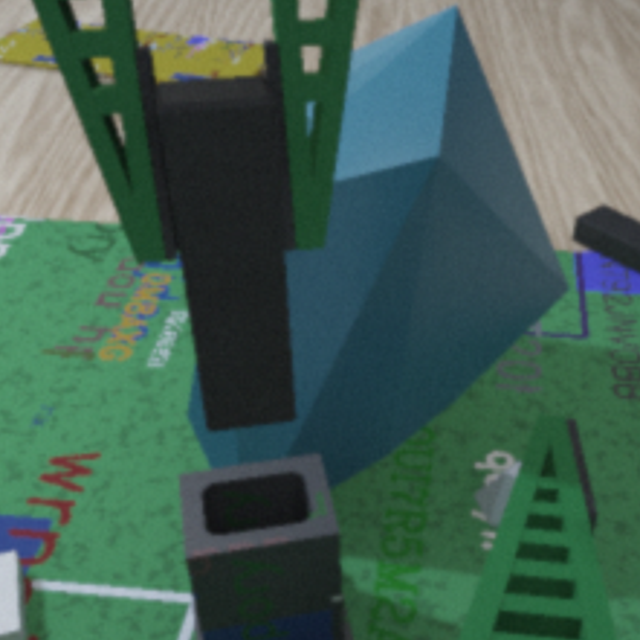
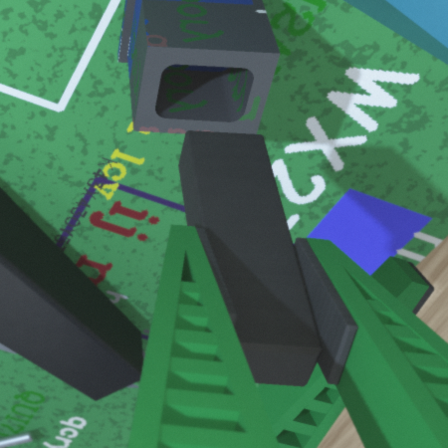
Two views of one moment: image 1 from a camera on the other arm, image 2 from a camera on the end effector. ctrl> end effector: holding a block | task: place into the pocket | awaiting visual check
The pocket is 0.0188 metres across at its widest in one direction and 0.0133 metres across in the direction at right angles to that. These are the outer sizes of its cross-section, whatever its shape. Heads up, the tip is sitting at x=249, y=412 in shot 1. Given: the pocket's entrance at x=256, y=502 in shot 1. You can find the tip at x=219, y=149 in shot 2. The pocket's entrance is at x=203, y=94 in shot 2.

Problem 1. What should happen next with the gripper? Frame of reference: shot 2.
It's lined up and straight, so guide it straight in.

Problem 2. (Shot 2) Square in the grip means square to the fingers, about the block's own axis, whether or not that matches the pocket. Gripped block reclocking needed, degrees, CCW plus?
-2°

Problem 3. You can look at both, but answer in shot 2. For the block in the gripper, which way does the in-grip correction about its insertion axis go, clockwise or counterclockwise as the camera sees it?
clockwise

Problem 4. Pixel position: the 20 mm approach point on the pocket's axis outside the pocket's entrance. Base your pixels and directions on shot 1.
x=245, y=416

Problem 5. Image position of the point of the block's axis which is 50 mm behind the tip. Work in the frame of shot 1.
x=215, y=110

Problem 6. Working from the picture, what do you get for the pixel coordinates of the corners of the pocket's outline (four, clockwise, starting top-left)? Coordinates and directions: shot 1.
x=200, y=484, x=303, y=469, x=314, y=521, x=205, y=538

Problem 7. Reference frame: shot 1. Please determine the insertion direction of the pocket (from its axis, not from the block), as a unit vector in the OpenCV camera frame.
[-0.01, 0.74, 0.67]

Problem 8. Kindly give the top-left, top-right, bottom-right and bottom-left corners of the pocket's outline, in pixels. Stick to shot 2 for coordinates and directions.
x=163, y=63, x=256, y=68, x=241, y=123, x=153, y=117

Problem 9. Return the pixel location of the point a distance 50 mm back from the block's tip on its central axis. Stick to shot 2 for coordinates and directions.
x=262, y=353

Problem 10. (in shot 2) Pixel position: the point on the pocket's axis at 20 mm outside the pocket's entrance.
x=214, y=151

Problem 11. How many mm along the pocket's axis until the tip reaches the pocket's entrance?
20.1 mm

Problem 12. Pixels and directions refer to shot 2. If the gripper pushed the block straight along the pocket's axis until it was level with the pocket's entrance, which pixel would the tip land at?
x=207, y=91

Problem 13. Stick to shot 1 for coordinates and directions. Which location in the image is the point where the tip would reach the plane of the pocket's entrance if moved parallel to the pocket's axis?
x=260, y=499

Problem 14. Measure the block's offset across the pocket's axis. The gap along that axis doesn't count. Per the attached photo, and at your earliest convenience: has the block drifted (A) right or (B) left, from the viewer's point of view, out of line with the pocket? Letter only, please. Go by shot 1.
A

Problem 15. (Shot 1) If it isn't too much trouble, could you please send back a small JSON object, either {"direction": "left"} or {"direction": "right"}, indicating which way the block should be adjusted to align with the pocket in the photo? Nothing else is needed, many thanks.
{"direction": "left"}
